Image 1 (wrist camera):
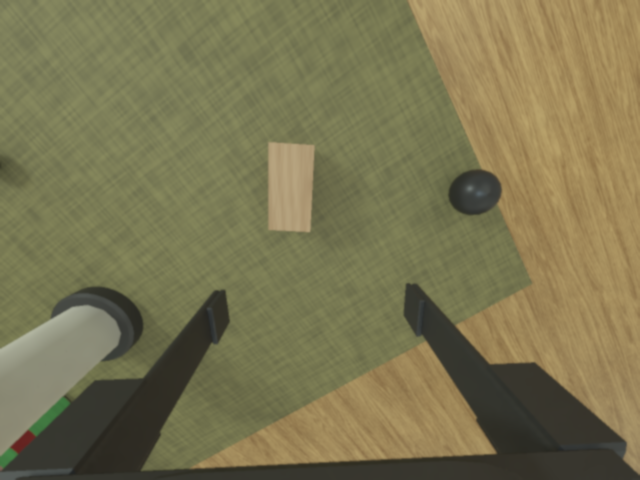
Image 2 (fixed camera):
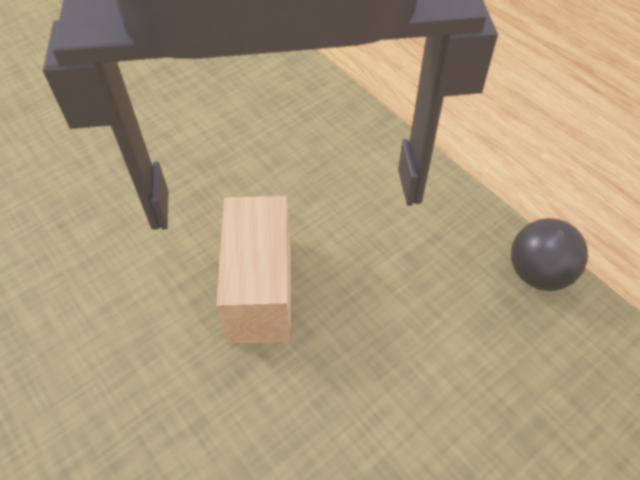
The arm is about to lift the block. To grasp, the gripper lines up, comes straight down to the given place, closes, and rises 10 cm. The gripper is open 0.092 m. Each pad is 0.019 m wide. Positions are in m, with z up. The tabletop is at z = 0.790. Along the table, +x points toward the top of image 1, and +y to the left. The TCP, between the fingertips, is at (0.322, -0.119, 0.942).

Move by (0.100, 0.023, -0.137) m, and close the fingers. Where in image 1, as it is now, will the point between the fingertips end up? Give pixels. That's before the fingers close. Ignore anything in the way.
(289, 132)

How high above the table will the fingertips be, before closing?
0.015 m

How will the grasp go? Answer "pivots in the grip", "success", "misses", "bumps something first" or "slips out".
misses

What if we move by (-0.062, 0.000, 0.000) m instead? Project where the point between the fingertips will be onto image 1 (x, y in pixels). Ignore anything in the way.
(316, 395)

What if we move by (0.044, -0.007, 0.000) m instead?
(331, 219)

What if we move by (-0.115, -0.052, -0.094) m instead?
(366, 353)

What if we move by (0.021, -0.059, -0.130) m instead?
(373, 216)

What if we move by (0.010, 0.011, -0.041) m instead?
(299, 257)

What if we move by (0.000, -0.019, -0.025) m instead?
(347, 281)

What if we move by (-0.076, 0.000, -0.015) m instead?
(316, 392)

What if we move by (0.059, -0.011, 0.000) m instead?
(341, 187)
